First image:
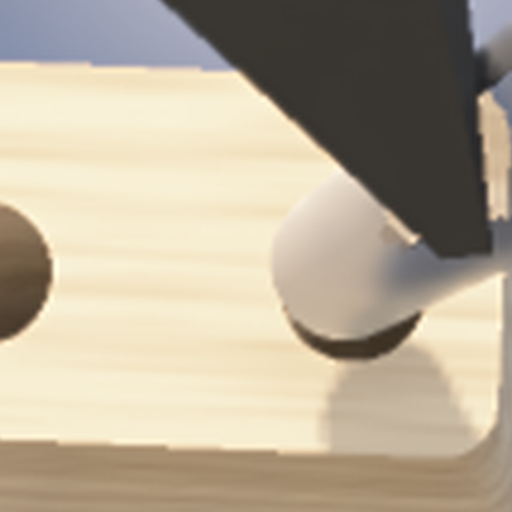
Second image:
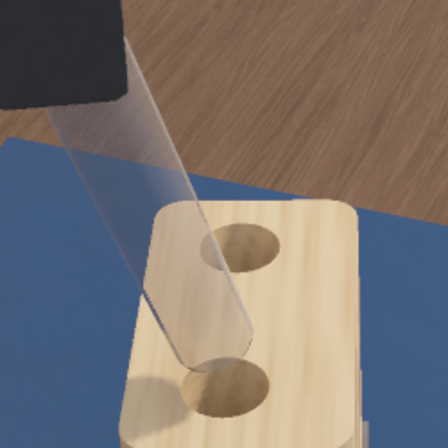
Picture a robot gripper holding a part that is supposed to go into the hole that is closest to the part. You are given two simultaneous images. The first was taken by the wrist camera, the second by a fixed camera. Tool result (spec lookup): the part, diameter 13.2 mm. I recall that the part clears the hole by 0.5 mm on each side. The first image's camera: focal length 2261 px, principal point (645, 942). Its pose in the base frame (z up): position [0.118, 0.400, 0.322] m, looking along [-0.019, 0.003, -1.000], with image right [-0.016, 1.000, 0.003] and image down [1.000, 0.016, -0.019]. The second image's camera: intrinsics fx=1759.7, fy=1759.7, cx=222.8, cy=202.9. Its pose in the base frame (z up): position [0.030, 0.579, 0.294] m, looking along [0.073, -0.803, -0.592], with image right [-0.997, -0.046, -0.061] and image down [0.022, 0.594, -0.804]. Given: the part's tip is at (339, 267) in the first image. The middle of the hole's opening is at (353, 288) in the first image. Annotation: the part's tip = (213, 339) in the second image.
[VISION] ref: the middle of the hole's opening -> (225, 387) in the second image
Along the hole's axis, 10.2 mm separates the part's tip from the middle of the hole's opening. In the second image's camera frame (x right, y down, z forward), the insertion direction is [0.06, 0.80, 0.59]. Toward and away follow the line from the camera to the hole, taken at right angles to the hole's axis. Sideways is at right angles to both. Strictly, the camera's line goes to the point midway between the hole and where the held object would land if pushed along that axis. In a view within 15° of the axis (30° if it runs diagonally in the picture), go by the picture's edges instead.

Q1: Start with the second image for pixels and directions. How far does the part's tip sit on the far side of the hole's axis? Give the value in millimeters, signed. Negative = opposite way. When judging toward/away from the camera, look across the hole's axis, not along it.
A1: 0.1

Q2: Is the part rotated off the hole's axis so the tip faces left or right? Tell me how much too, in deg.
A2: 11° right

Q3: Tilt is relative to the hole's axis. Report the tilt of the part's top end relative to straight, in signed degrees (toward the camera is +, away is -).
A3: +18°

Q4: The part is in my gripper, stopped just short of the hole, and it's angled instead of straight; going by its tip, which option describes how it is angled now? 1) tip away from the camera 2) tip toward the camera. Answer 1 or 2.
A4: 1

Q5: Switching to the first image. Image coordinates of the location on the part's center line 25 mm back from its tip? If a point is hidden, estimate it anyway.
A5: (398, 229)

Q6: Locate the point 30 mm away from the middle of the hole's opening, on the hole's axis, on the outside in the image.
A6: (308, 178)

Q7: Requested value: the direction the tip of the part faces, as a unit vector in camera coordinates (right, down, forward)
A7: [-0.32, -0.15, 0.94]

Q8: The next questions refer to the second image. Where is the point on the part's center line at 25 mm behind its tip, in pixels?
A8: (172, 253)

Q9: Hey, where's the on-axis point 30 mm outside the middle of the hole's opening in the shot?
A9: (213, 238)

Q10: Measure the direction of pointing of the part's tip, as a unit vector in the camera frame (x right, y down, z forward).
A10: [0.24, 0.56, 0.80]

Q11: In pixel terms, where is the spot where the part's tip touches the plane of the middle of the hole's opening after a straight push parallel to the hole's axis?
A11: (217, 387)

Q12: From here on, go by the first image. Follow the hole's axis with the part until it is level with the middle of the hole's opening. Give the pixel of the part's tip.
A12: (353, 301)
